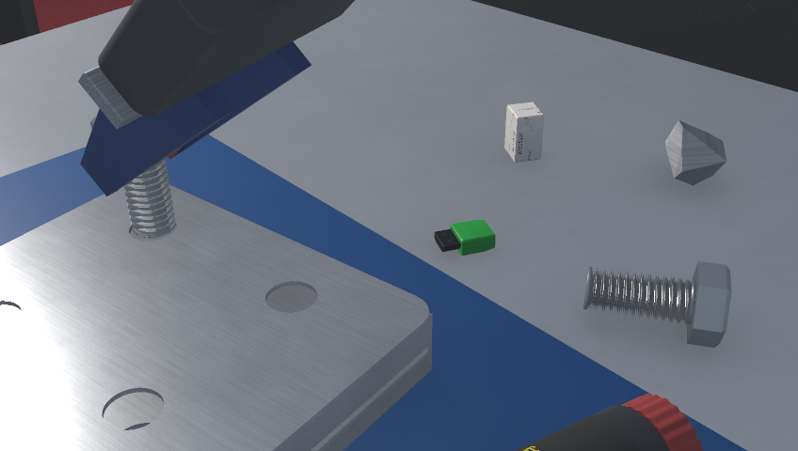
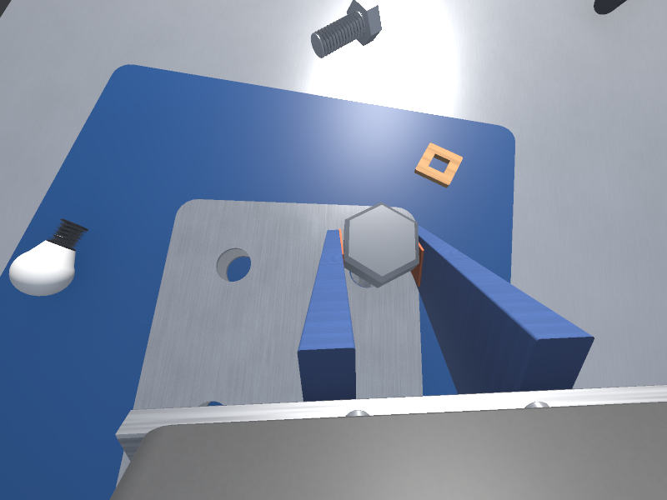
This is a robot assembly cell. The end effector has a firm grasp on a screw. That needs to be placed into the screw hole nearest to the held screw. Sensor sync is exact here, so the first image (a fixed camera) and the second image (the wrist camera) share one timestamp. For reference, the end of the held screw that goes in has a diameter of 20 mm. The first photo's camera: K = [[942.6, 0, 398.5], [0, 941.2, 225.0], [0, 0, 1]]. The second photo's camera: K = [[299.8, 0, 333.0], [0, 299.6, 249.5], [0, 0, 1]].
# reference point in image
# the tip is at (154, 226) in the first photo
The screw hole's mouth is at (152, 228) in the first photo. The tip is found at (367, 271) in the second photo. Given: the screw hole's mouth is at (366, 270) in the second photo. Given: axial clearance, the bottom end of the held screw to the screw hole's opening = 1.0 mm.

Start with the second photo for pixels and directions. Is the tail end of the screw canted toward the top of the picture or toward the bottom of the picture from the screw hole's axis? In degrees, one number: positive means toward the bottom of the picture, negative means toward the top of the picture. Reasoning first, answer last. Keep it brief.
Tip at (367, 271)
50 mm back along its center line: (379, 245)
If it were straight, that would be at (379, 245)
The difference has a component of 0.0 px toward the top of the picture
At about 2.16 px/mm, that's 0.0 / 2.16 = 0.0 mm
Its tail end leans asin(0.0 / 50) = 0° that way
=> 0
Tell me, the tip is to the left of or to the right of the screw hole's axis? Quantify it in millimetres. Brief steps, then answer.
Tip at (367, 271), screw hole at (366, 270)
Gap along the axis ≈ 1.0 mm
Pushed straight in, it lands at (367, 272)
Its miss has a component of 0.2 px right
Scale that way ≈ 1.66 px/mm
Offset = 0.2 / 1.66 = 0.1 mm
=> 0.1 mm right
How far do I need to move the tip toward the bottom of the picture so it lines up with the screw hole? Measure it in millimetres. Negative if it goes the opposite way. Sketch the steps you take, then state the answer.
Tip at (367, 271), screw hole at (366, 270)
Gap along the axis ≈ 1.0 mm
Pushed straight in, it lands at (367, 272)
Its miss has a component of 1.8 px toward the bottom of the picture
Scale that way ≈ 1.62 px/mm
Offset = 1.8 / 1.62 = 1.1 mm
=> -1.1
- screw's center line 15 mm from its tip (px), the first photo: (149, 198)
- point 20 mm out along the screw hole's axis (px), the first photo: (146, 190)
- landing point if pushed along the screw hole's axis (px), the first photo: (154, 228)
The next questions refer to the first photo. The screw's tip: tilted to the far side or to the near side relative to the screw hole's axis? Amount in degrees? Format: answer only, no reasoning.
0°
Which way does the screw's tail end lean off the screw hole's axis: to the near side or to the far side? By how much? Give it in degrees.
0°
